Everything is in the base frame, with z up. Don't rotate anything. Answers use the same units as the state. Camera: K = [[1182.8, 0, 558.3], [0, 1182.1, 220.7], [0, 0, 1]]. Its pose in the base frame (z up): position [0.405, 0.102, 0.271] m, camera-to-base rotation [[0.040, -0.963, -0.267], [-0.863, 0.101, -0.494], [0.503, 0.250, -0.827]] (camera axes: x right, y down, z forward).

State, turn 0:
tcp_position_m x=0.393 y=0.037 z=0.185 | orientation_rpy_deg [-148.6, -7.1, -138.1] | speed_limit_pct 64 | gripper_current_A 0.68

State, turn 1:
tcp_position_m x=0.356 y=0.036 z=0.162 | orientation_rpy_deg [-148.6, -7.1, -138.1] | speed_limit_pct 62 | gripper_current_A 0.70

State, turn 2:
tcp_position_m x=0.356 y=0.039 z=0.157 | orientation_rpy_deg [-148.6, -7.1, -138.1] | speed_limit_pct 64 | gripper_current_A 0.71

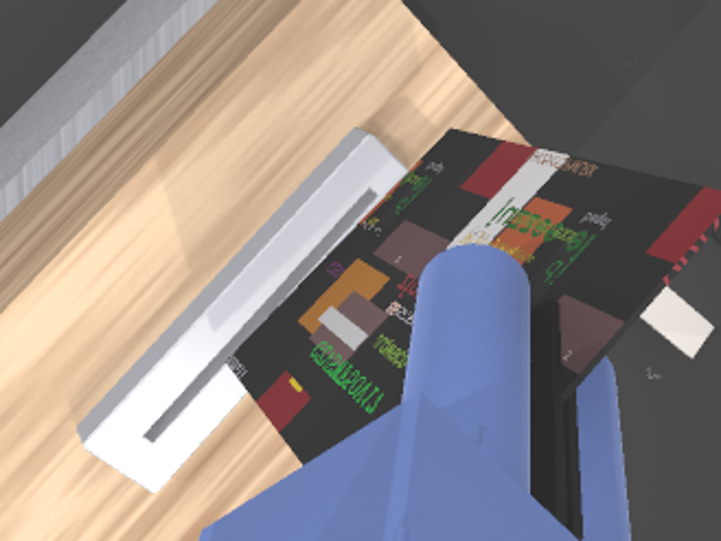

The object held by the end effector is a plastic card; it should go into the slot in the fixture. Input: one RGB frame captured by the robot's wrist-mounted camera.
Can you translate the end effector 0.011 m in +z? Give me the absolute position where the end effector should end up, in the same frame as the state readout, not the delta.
x=0.356 y=0.039 z=0.168
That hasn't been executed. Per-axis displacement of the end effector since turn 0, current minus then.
x=-0.037 y=0.002 z=-0.028
